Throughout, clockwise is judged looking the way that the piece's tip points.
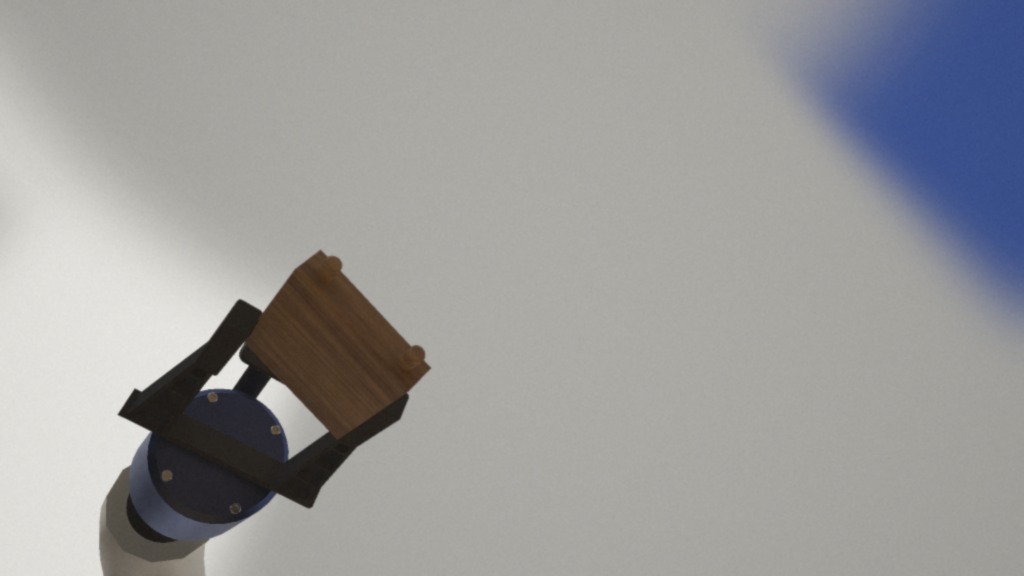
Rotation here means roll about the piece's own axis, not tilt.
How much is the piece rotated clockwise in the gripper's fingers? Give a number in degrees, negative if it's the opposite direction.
-19
